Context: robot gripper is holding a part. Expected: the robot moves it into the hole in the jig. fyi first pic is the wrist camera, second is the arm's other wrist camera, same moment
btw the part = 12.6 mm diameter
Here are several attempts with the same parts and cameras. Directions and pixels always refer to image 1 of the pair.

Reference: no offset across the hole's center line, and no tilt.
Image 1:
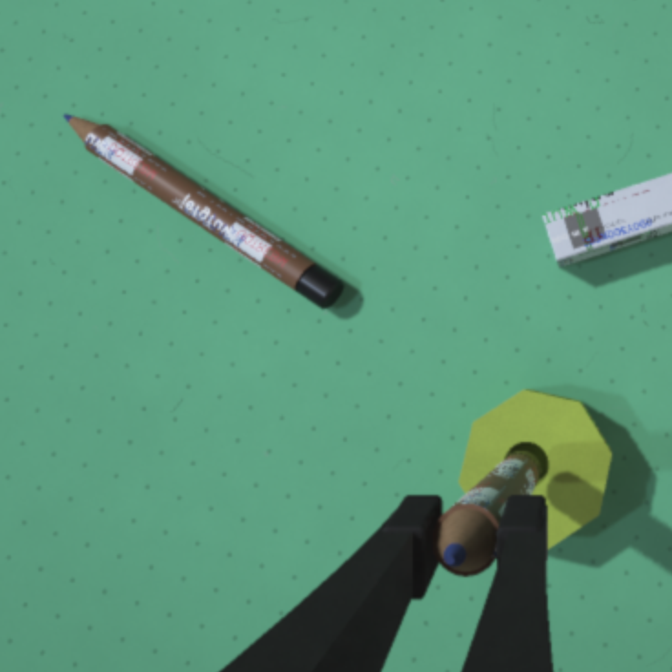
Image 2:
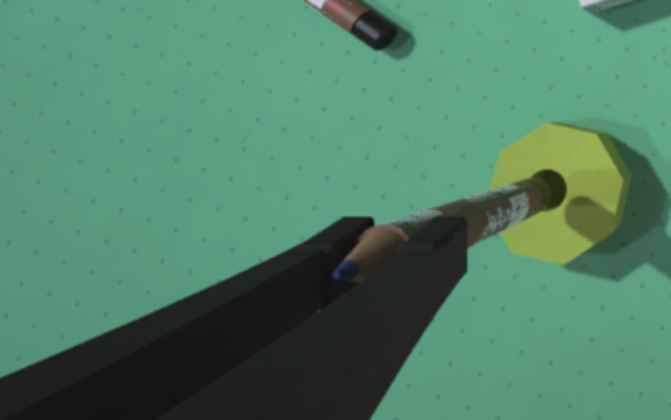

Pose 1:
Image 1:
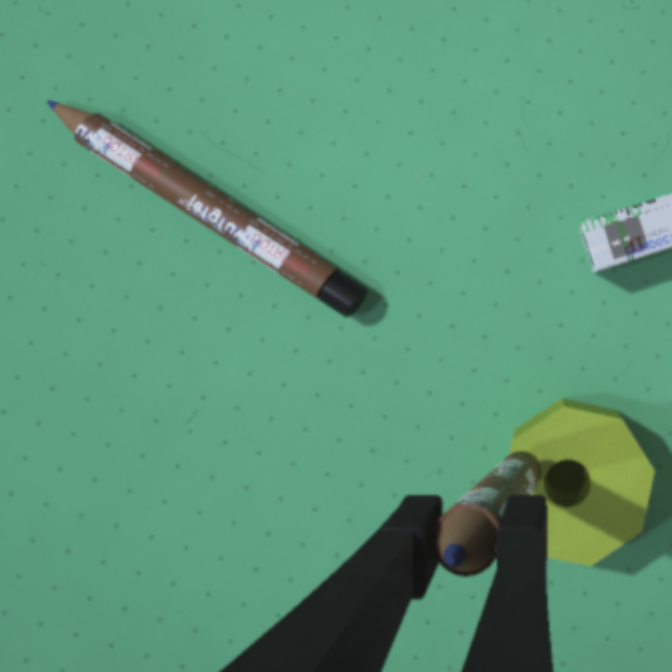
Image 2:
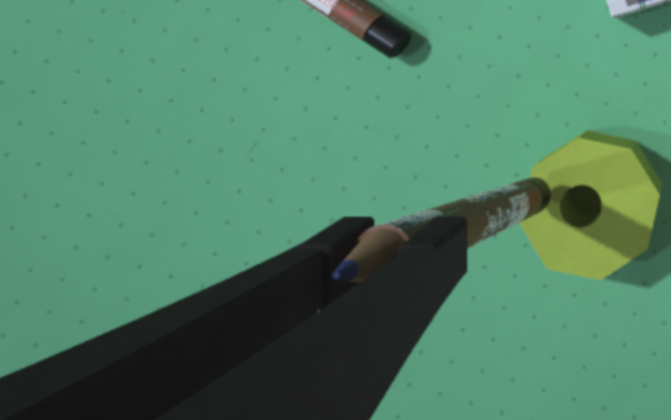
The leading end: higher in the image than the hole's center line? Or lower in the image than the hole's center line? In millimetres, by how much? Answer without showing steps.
Higher, 7 mm

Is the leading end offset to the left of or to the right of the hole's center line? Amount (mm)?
Left, 15 mm

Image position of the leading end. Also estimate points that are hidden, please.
x=521, y=470
